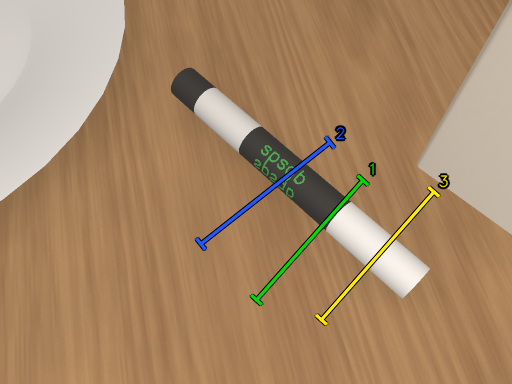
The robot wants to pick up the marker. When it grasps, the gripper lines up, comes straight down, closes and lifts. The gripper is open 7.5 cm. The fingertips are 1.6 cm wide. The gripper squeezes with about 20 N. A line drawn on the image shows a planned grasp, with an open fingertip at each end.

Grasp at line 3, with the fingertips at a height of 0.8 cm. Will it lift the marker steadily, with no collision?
Yes.
